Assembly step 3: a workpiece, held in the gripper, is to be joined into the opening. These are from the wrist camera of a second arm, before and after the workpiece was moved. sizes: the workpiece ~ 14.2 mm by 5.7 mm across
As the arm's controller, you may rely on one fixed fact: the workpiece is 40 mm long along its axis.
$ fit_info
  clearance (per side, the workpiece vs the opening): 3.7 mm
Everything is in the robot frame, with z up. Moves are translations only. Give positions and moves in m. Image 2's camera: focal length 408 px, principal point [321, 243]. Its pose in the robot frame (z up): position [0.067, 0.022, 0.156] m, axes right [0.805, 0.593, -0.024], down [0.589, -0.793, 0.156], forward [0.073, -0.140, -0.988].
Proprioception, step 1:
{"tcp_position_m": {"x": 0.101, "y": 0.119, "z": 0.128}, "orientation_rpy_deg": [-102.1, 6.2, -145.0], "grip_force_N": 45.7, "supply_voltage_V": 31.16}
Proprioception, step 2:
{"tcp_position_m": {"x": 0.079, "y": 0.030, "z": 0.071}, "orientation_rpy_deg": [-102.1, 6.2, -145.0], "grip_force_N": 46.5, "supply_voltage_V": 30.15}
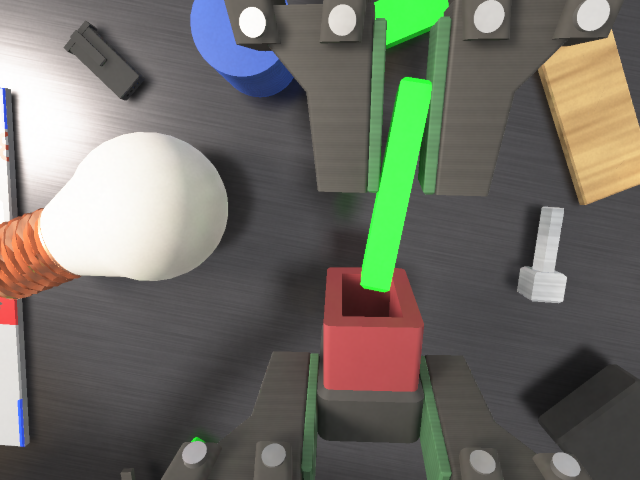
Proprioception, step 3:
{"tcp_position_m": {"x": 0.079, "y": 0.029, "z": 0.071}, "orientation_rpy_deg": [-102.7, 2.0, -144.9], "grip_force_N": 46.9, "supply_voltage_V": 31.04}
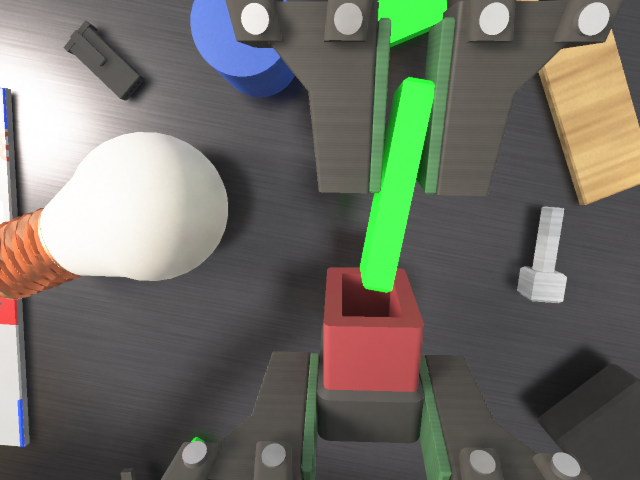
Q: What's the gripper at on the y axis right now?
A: 0.029 m
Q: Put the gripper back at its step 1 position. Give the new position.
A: {"x": 0.101, "y": 0.119, "z": 0.128}
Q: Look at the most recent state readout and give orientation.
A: [-102.7, 2.0, -144.9]
